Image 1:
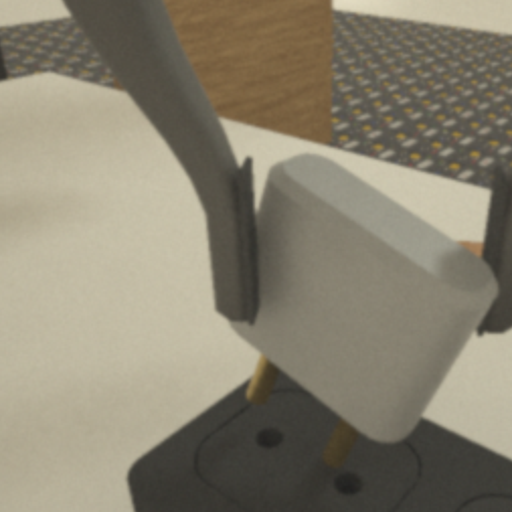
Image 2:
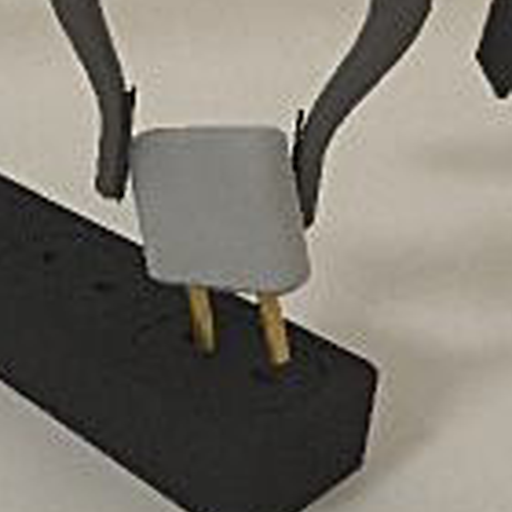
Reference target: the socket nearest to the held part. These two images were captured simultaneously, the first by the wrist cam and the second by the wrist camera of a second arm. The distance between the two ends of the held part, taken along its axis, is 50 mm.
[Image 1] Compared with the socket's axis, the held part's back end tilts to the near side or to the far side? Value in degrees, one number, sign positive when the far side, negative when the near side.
-9

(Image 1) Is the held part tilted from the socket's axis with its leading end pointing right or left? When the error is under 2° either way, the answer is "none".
Left

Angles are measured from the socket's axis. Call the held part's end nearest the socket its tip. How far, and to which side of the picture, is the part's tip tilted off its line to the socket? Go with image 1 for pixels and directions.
16° to the left

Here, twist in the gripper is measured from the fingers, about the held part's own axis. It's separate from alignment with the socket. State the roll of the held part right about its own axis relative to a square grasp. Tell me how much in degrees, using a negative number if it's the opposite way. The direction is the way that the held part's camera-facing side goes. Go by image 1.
-32

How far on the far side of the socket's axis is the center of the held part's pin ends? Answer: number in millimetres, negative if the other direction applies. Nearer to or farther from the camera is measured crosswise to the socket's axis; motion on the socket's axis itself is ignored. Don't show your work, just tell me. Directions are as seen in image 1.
+4.8

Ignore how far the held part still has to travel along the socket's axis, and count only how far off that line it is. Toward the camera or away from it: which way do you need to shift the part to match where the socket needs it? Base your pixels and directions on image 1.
Toward

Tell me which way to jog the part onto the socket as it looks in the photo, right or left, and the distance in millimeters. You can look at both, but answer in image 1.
Right, 2.4 millimeters

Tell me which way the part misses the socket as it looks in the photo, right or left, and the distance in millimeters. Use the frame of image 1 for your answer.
Left, 2.4 millimeters
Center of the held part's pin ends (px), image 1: (294, 427)
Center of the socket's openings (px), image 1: (307, 459)
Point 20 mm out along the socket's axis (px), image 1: (306, 376)
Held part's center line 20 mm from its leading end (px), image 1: (325, 357)
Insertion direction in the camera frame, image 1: [-0.02, 0.84, 0.55]
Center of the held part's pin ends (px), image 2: (242, 355)
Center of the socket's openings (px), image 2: (228, 356)
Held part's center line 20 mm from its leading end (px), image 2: (225, 266)
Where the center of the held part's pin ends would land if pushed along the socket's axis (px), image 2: (240, 369)
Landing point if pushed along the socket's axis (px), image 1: (294, 442)

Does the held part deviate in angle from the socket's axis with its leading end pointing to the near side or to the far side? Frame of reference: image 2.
Near side

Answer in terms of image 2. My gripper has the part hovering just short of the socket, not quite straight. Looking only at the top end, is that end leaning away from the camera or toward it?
Away from the camera.
